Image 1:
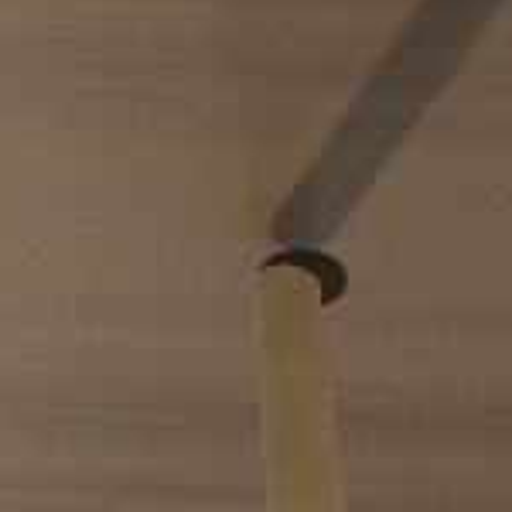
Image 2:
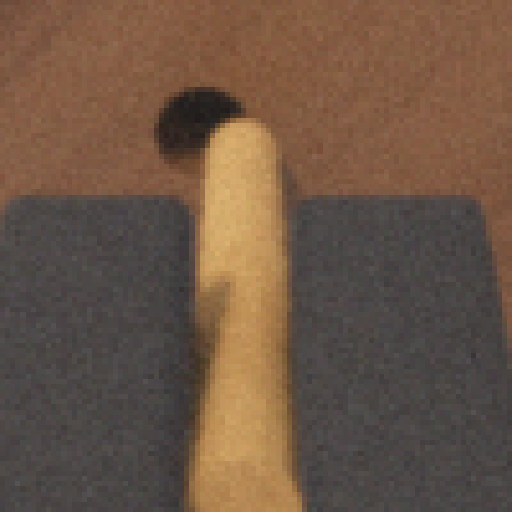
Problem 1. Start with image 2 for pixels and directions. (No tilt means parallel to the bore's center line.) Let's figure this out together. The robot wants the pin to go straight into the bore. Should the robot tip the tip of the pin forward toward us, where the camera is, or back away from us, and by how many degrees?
Forward toward us, 5 degrees.

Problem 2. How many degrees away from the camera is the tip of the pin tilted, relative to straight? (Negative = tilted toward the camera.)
5°

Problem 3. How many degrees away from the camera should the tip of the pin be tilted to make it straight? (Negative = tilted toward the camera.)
-5°

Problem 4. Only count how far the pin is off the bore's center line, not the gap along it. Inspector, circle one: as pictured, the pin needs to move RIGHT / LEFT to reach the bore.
Left
